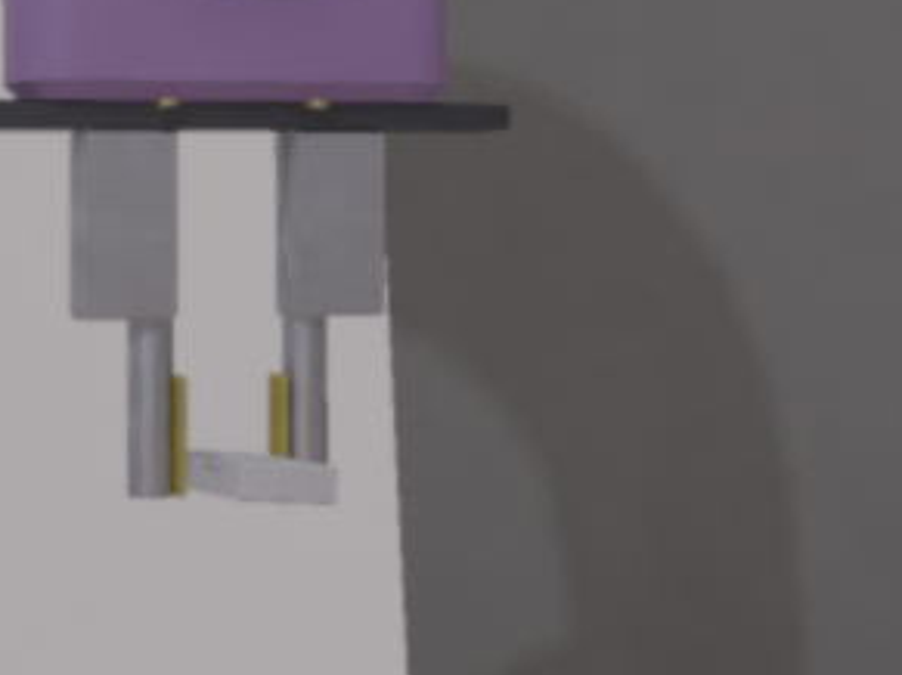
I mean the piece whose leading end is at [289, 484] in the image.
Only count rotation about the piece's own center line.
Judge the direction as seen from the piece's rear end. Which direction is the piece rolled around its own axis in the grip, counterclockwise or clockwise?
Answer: counterclockwise
